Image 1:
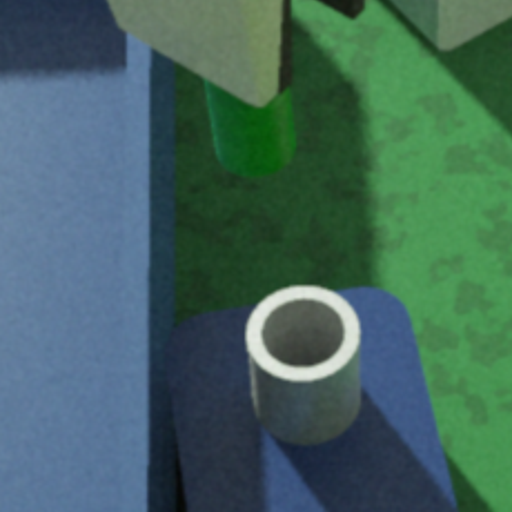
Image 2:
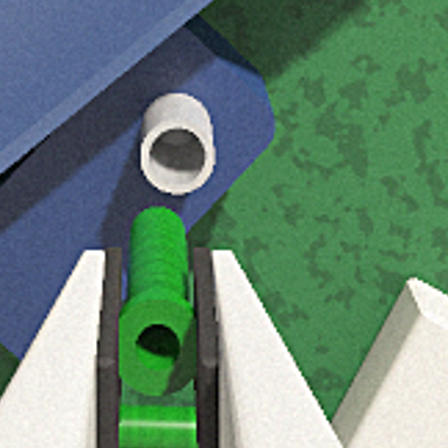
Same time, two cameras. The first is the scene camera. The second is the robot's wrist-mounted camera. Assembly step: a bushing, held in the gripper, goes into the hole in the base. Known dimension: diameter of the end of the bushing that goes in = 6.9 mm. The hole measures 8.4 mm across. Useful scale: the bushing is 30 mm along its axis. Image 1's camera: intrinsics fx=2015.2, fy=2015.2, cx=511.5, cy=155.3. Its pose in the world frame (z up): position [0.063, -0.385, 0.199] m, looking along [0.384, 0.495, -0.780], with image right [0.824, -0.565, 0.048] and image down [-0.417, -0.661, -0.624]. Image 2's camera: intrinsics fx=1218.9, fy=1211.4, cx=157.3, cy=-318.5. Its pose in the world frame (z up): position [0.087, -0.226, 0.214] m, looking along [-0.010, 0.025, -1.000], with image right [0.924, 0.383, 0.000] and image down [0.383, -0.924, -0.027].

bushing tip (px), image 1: (256, 146)
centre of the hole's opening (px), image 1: (303, 332)
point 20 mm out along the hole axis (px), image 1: (295, 211)
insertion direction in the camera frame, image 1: [-0.05, 0.62, 0.78]
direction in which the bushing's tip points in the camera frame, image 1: [-0.01, 0.65, 0.76]
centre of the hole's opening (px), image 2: (177, 156)
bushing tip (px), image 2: (157, 235)
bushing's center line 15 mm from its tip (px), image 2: (157, 286)
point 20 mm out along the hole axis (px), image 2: (179, 211)
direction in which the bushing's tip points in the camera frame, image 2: [0.00, 0.08, 1.00]
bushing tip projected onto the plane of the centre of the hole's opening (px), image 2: (157, 145)
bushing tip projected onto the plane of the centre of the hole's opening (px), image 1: (272, 345)

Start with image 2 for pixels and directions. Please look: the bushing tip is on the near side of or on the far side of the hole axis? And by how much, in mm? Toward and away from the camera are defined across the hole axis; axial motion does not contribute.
near side, 1.6 mm

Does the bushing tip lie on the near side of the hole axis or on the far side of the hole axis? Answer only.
near side

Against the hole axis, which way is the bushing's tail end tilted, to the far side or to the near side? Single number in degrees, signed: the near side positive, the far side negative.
3

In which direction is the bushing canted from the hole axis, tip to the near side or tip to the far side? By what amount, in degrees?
far side, 3°

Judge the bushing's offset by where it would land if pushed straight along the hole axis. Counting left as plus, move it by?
-2.9 mm

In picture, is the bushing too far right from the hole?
No
